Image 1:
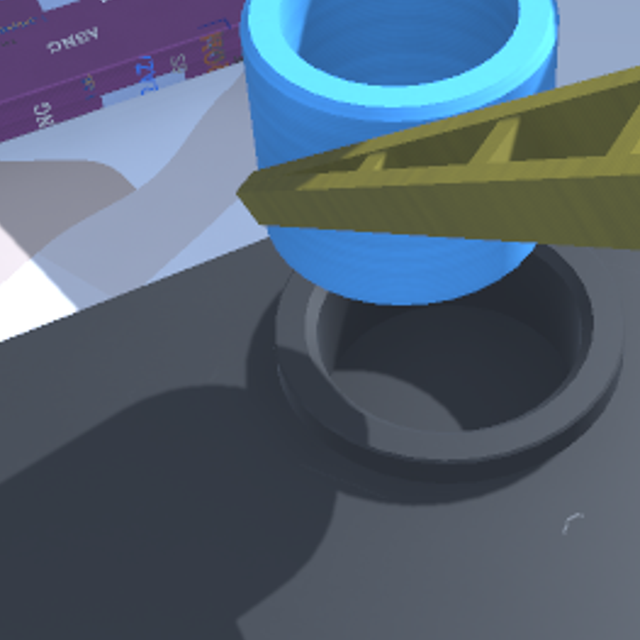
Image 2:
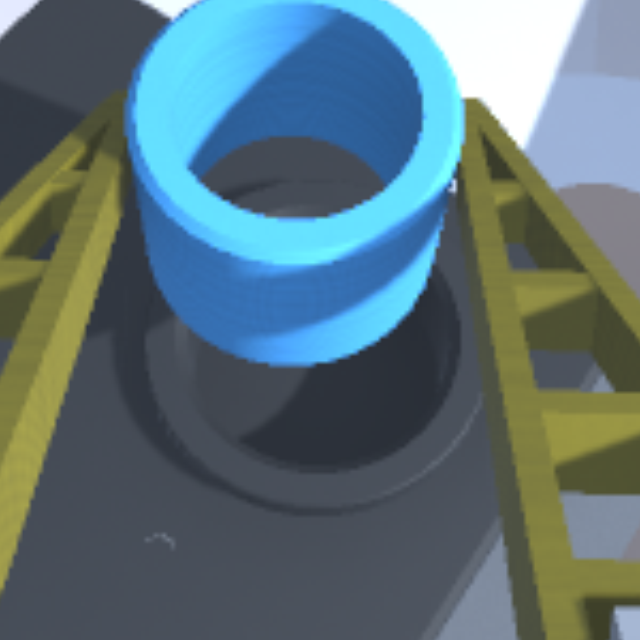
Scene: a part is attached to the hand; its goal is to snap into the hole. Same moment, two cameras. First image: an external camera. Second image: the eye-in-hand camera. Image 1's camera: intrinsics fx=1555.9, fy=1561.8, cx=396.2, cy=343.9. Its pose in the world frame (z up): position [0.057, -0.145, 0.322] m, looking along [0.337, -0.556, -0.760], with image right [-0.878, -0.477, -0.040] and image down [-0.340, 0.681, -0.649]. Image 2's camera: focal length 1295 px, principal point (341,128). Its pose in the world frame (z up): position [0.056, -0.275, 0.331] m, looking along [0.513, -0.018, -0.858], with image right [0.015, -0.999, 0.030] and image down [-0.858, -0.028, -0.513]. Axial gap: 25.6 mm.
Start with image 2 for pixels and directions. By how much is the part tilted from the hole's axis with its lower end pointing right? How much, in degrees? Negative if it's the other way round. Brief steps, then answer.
Lower end at (291,228)
30 mm back along its center line: (295,107)
If it were straight, that would be at (290,107)
The difference has a component of 5.0 px right
At about 9.09 px/mm, that's 5.0 / 9.09 = 0.6 mm
Its rear end leans asin(0.6 / 30) = 1° that way, so its lower end points left
Answer: -1

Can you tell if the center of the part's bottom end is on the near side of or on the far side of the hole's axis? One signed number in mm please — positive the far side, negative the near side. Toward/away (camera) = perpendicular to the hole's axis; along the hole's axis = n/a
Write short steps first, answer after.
Image 2: lower end at (291,228), hole at (318,331)
Image 1: lower end at (406,200), hole at (448,319)
Let g be the gap along the axis, d the offset away from image 2's camera, and s the offset to the right in image 2
s ≈ -3.9 mm
In image 2 it looks 13.0 mm out along the axis: 0.37 g + 0.93 d + 0.03 s = 13.0
In image 1 it looks 15.6 mm out along the axis: 0.66 g + 0.35 d + 0.67 s = 15.6
Solving: g = 25.5 mm, d = 4.0 mm
Answer: 4.0

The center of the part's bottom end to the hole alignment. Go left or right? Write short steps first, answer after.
Lower end at (291,228), hole at (318,331)
Gap along the axis ≈ 25.6 mm
Pushed straight in, it lands at (292,306)
Its miss has a component of 26.8 px left
Scale that way ≈ 6.84 px/mm
Offset = 26.8 / 6.84 = 3.9 mm
Answer: right

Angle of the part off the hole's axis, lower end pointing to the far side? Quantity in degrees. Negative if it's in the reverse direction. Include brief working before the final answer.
If it were straight, the part would be seen about 26° from end-on
It's seen about 26° from end-on
Its rear end leans 26 - 26 = 0°
Answer: 0
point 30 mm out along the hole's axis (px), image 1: (445,165)
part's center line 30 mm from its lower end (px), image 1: (398,11)
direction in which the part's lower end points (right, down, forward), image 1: [0.03, 0.66, 0.75]
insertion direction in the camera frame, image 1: [0.04, 0.65, 0.76]
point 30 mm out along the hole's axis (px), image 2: (322,241)
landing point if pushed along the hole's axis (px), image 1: (412,328)
